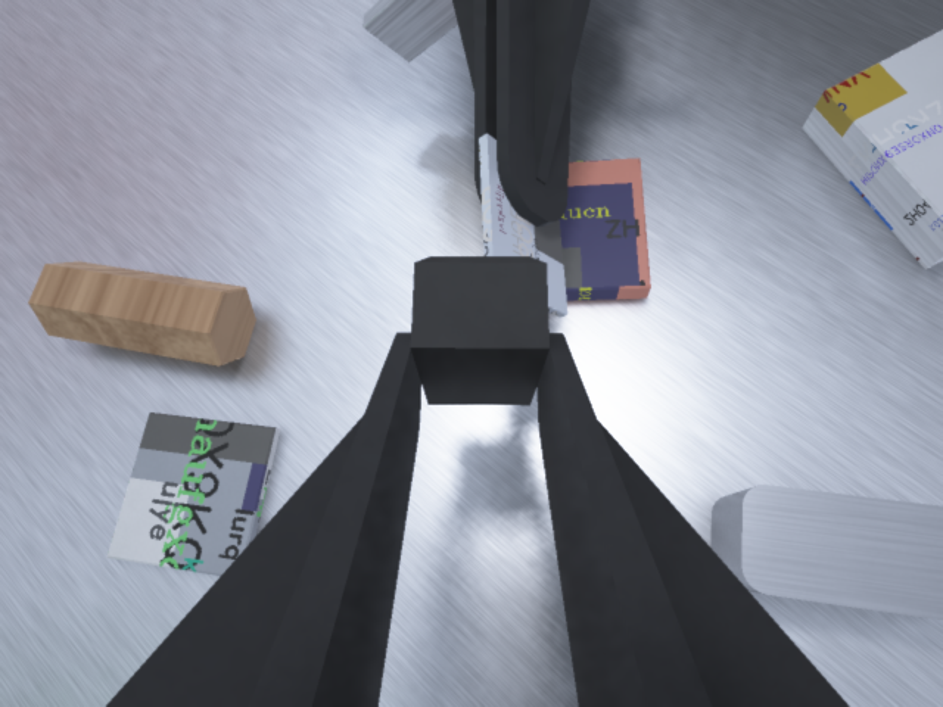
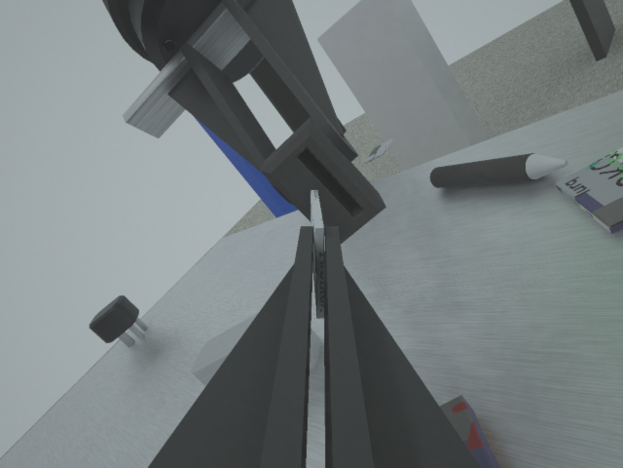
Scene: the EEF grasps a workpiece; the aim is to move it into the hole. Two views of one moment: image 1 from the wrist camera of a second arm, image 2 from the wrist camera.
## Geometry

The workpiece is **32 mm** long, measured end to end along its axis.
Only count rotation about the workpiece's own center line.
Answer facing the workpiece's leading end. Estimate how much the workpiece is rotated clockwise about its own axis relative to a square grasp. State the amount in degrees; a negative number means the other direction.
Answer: +2

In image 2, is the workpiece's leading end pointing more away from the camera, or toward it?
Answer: Away

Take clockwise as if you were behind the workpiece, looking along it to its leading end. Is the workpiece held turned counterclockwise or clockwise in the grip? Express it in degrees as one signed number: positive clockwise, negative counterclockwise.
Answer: -2

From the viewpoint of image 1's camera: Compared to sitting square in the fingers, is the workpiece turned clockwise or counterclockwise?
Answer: Clockwise

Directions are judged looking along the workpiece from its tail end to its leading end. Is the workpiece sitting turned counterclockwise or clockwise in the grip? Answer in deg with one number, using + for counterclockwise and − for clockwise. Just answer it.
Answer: +2
